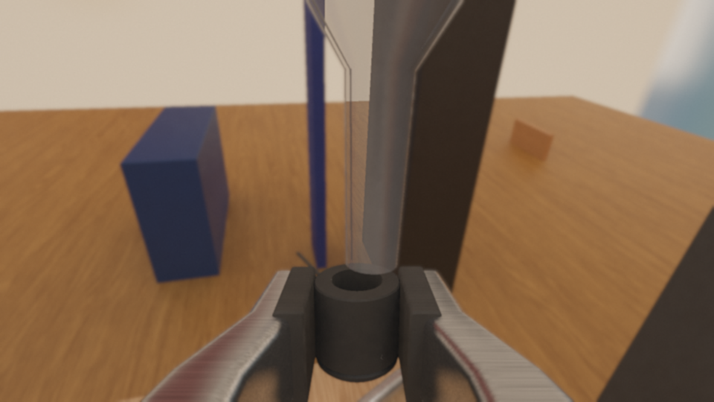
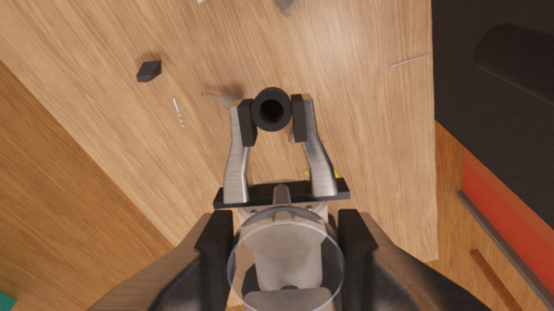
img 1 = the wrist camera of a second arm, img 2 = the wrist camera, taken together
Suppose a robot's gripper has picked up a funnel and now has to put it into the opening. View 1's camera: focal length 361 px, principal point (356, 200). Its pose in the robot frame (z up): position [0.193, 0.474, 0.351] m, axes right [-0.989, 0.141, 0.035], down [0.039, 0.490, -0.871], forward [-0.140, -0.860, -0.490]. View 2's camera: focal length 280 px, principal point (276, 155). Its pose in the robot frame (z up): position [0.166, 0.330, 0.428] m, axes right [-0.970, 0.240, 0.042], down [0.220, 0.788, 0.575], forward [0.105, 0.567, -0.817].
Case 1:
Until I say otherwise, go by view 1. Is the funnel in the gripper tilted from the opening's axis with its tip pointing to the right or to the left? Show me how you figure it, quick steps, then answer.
Tip at (371, 263)
30 mm back along its center line: (380, 57)
If it were straight, that would be at (373, 57)
The difference has a component of 7.2 px to the right
At about 7.32 px/mm, that's 7.2 / 7.32 = 1.0 mm
Its back end leans asin(1.0 / 30) = 2° that way, so its tip points to the left
Final answer: Left
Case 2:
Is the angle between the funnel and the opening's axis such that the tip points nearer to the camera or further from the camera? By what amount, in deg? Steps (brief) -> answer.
If it were straight, the funnel would be seen about 67° from end-on
It's seen about 67° from end-on
Its back end leans 67 - 67 = 0°
Final answer: 0°
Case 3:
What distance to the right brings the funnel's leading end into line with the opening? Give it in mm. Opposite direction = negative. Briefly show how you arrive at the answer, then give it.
Tip at (371, 263), opening at (357, 279)
Gap along the axis ≈ 21.0 mm
Pushed straight in, it lands at (370, 380)
Its miss has a component of 12.7 px to the right
Scale that way ≈ 4.52 px/mm
Offset = 12.7 / 4.52 = 2.8 mm
Final answer: -2.8
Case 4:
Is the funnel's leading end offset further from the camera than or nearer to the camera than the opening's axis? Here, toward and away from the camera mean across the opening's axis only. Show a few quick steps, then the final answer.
Tip at (371, 263), opening at (357, 279)
Gap along the axis ≈ 21.0 mm
Pushed straight in, it lands at (370, 380)
Its miss has a component of 95.4 px nearer to the camera
Scale that way ≈ 2.43 px/mm
Offset = 95.4 / 2.43 = 39.3 mm
Final answer: Nearer
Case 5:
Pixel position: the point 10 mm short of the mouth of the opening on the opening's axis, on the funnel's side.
(357, 244)
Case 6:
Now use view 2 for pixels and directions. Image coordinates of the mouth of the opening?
(271, 111)
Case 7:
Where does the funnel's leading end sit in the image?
(281, 190)
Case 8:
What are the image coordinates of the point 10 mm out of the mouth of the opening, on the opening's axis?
(270, 115)
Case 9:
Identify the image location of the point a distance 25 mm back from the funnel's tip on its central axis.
(282, 214)
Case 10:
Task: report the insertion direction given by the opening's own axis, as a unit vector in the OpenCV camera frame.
[0.02, -0.32, 0.95]
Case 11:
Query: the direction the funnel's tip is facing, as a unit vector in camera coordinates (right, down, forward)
[-0.01, -0.32, 0.95]
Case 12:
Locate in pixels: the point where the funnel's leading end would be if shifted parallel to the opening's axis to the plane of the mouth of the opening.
(281, 175)
